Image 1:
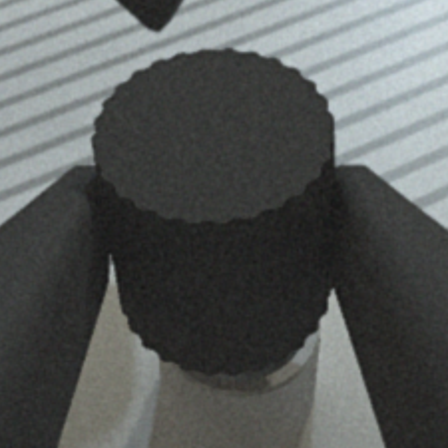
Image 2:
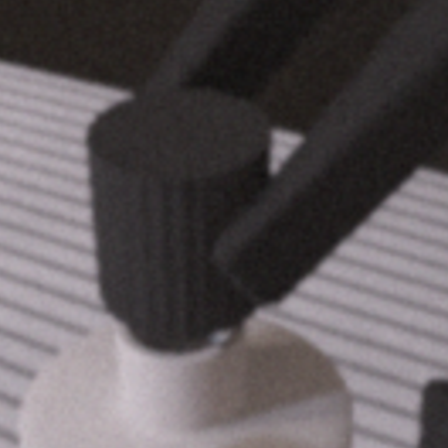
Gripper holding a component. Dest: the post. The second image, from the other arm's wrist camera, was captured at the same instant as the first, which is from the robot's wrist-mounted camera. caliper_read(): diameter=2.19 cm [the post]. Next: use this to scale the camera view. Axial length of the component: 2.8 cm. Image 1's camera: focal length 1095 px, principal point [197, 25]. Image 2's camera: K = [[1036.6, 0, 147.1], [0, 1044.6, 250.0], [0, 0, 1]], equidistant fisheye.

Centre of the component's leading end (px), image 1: [224, 282]
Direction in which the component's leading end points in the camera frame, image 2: [0.04, 0.82, 0.58]
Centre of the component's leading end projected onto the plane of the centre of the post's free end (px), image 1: [224, 320]
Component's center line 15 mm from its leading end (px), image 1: [218, 204]
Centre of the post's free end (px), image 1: [238, 320]
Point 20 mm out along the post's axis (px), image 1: [239, 223]
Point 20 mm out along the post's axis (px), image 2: [173, 217]
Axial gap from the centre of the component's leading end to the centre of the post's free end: 0.8 cm
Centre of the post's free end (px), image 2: [180, 320]
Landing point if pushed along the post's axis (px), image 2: [185, 326]
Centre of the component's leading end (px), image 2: [183, 285]
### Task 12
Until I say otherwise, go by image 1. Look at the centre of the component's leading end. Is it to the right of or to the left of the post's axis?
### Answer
Left
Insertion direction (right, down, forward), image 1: [0.02, 0.76, 0.64]
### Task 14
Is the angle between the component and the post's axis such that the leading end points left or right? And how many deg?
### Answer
3° right
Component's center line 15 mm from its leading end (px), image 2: [181, 205]
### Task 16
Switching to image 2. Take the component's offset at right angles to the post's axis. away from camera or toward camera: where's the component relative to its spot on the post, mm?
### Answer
toward camera, 2 mm
